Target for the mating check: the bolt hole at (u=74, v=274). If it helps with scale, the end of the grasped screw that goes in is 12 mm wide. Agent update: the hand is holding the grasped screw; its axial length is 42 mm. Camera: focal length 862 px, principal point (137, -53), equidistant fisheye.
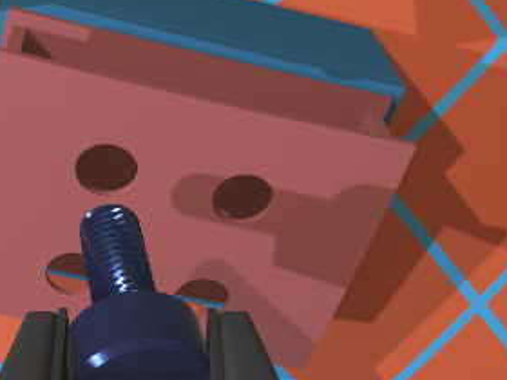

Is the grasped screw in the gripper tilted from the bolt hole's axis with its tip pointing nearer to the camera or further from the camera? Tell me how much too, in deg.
Nearer, 2.5°
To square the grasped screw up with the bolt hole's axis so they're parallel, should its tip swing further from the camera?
Yes
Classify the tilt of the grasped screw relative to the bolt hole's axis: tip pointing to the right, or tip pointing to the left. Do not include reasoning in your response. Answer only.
Left
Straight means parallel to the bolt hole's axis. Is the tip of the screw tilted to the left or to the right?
The tip is tilted to the left.
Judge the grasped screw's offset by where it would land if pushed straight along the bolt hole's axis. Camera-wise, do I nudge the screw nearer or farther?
farther
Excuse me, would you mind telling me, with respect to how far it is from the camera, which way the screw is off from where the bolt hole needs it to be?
Too near the camera
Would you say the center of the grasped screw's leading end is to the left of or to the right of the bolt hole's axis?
Right
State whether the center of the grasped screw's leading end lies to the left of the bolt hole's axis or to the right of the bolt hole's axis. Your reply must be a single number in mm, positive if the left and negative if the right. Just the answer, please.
-6
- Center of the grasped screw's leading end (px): (109, 225)
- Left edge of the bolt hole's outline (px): (45, 272)
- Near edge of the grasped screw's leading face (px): (111, 203)
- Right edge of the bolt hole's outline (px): (103, 277)
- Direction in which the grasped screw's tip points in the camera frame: [-0.16, -0.37, 0.92]
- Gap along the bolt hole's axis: 17 mm
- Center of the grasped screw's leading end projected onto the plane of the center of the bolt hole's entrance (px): (111, 176)
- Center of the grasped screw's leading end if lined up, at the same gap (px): (69, 326)
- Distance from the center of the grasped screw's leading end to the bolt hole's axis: 29 mm
